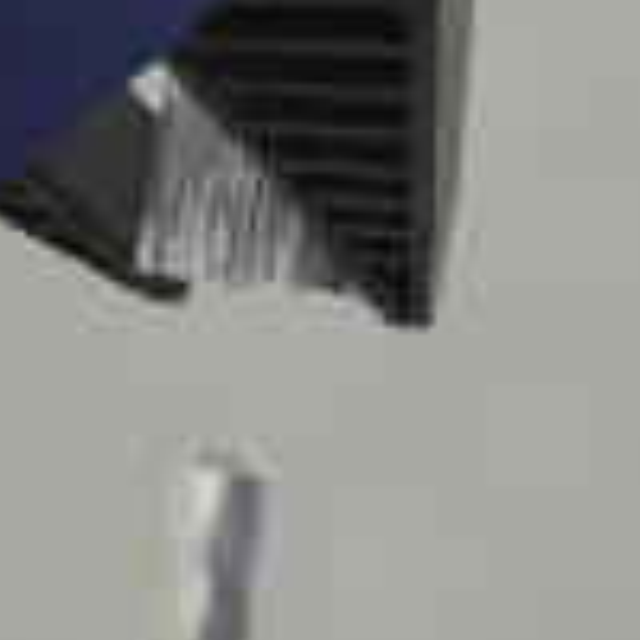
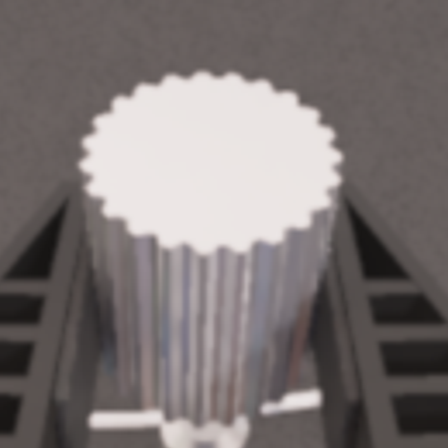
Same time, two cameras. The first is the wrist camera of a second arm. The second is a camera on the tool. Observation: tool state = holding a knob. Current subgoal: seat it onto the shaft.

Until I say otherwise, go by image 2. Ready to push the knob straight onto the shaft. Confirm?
Yes. It's lined up and straight, so push it straight on.
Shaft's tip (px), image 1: (230, 450)
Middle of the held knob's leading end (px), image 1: (251, 285)
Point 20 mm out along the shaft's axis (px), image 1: (262, 201)
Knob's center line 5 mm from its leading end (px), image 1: (261, 223)
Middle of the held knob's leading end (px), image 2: (204, 338)
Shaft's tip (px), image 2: (204, 418)
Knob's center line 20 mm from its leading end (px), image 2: (210, 176)
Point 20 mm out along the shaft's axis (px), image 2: (204, 289)
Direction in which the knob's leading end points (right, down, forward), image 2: [-0.02, 0.74, 0.67]
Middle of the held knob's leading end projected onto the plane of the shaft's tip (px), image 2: (204, 418)
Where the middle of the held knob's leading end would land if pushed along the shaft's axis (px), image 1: (230, 450)
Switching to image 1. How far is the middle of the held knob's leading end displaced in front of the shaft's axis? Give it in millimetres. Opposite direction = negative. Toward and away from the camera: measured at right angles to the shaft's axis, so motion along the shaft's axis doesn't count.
0.0
